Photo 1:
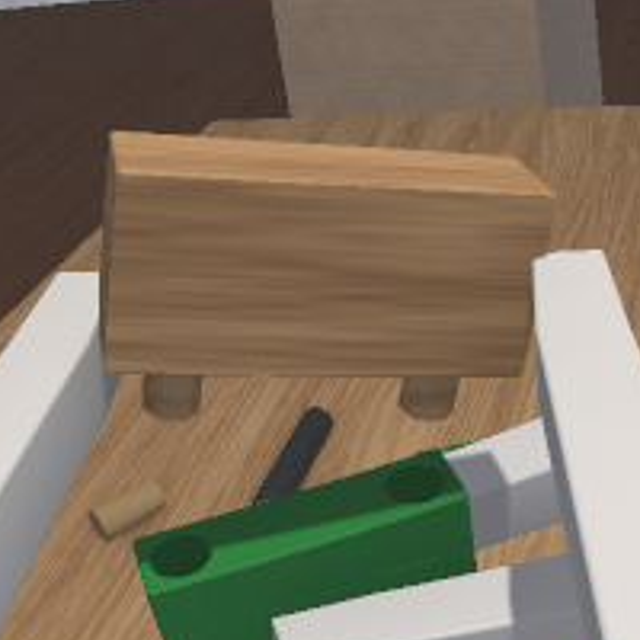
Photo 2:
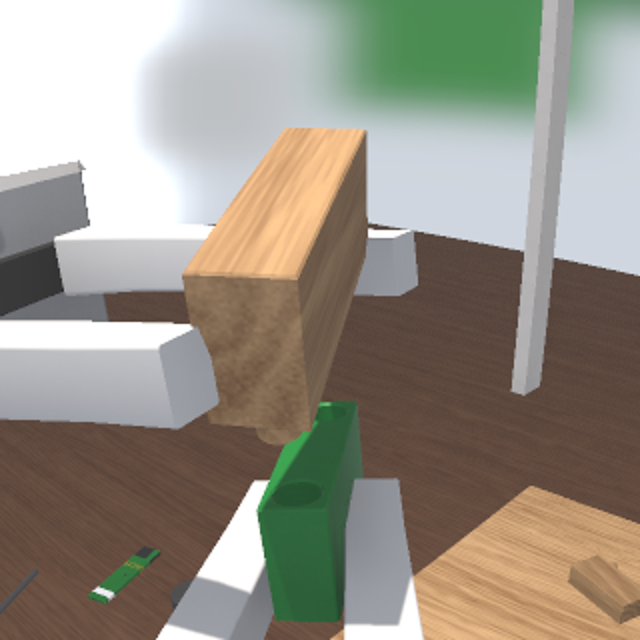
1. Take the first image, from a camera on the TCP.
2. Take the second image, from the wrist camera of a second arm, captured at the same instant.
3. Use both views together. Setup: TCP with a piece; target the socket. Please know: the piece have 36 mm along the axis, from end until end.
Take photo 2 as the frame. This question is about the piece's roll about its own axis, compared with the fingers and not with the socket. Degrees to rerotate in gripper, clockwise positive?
+21°
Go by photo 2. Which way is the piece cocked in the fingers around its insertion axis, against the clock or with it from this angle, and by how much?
Against the clock, 21°
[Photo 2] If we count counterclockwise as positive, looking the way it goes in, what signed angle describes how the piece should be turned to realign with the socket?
4°
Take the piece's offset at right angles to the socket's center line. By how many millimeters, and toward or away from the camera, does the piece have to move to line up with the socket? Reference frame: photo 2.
4 mm away from the camera.
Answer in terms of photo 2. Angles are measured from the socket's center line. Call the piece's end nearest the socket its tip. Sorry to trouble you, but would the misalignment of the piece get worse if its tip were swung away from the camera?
Yes
